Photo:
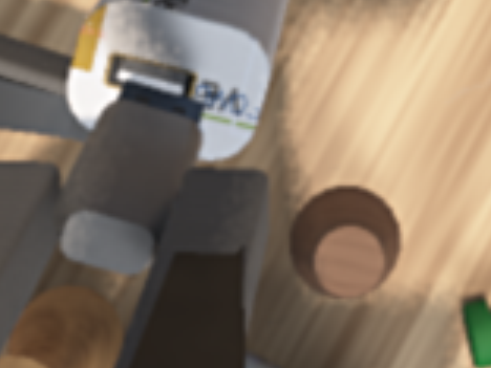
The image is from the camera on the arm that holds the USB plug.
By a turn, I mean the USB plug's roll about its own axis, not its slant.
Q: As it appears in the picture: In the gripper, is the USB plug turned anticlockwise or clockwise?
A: clockwise
